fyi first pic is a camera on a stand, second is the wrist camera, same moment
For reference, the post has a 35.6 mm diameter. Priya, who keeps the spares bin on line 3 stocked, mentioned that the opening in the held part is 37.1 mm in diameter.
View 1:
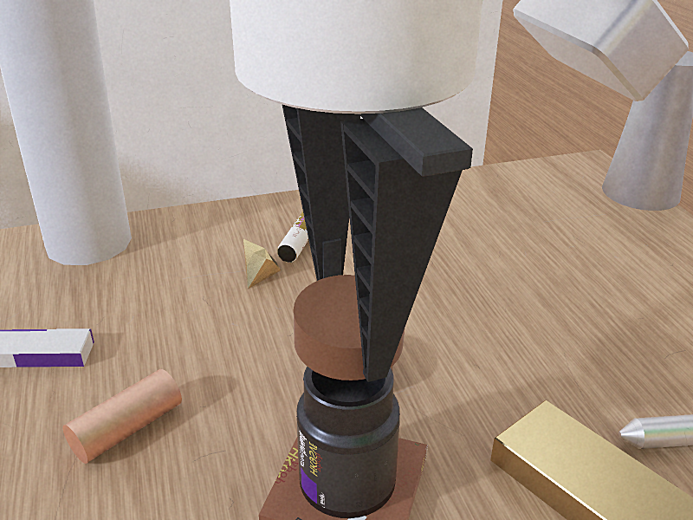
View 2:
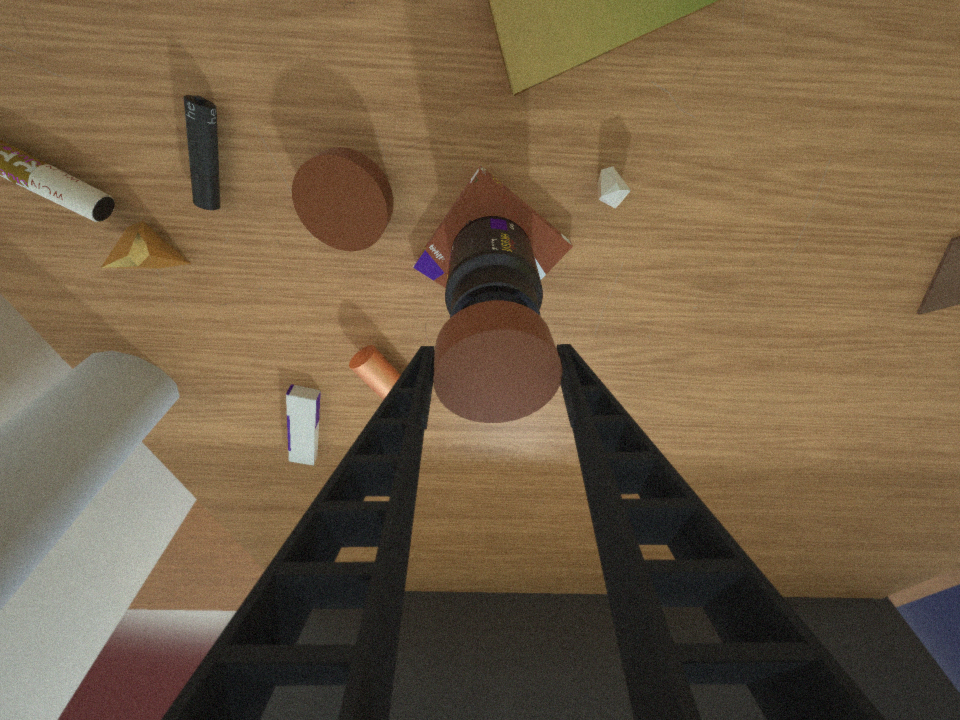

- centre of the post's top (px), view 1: (348,375)
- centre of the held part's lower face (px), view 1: (348,341)
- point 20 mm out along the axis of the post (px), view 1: (349,336)
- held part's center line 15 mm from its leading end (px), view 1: (349,311)
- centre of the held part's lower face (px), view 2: (493,350)
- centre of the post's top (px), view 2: (495,324)
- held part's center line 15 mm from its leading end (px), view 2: (497,379)
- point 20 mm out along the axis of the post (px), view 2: (497,357)
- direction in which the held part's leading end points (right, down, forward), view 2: [-0.06, -0.65, 0.75]
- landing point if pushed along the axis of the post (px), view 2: (492,323)
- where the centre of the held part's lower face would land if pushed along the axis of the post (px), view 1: (348,373)
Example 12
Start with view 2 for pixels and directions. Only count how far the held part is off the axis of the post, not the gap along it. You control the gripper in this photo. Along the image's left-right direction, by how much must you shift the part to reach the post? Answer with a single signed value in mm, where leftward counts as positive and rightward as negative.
-1.1 mm
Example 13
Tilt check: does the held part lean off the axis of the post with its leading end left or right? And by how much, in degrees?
left, 3°
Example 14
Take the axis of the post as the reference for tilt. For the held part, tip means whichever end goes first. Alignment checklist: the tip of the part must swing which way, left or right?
right
